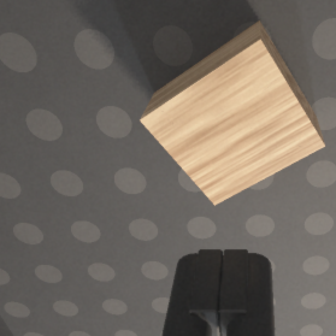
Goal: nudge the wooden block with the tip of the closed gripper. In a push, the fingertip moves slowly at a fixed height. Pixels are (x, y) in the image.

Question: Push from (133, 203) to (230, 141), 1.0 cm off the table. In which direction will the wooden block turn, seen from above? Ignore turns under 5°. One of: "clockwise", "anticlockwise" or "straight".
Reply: anticlockwise
